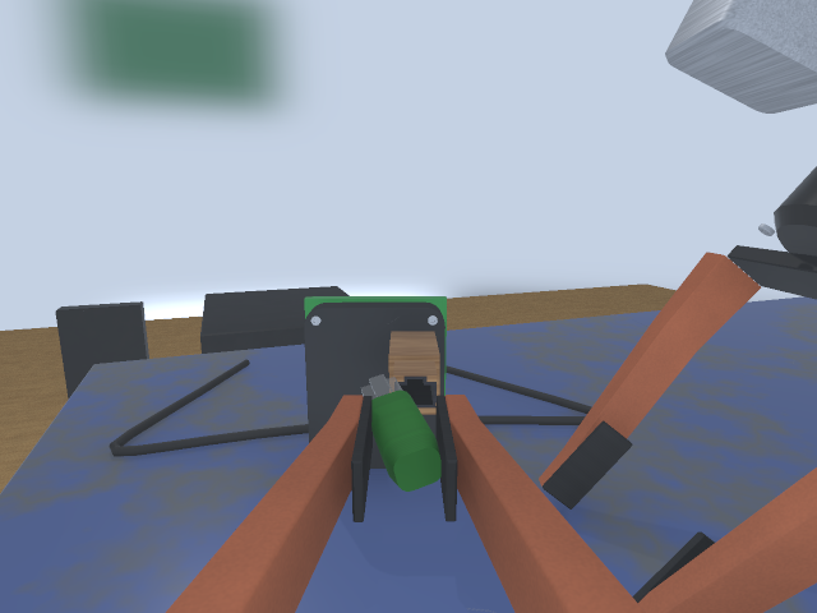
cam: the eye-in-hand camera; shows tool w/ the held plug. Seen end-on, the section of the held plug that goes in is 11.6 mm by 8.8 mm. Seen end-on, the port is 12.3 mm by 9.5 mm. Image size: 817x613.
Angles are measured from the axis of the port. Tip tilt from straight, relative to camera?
3.7° toward the camera.
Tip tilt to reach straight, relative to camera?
3.7° away from the camera.
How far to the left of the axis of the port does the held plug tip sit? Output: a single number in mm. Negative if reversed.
11.9
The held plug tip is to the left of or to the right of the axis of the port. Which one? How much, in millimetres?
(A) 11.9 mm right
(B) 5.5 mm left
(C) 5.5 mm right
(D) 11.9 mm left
D
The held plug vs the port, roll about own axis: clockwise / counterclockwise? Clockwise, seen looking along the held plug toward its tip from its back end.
counterclockwise
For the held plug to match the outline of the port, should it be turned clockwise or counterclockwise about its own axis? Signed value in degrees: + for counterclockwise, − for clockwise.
-14.0
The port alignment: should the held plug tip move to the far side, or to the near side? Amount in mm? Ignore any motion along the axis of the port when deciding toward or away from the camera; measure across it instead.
far side, 4.7 mm
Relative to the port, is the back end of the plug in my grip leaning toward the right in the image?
Yes
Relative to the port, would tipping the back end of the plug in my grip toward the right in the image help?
No
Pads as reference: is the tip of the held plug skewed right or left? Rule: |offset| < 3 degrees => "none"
left
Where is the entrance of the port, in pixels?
x=415, y=395
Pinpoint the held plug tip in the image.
x=380, y=390
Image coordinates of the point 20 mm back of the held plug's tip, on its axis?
x=394, y=419
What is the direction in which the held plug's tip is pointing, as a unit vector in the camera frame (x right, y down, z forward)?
[-0.26, -0.27, 0.93]
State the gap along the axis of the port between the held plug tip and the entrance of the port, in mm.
8.8 mm
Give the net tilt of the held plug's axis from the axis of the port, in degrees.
14.9 degrees
